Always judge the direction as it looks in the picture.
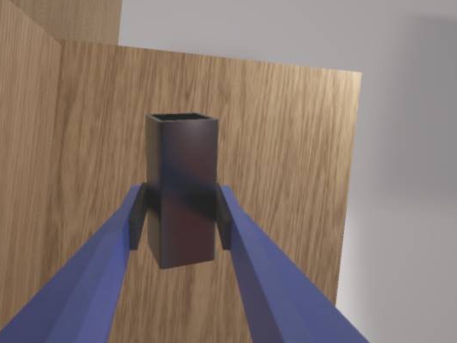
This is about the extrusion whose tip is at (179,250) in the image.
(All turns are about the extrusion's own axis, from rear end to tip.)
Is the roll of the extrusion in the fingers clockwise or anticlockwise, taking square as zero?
Anticlockwise
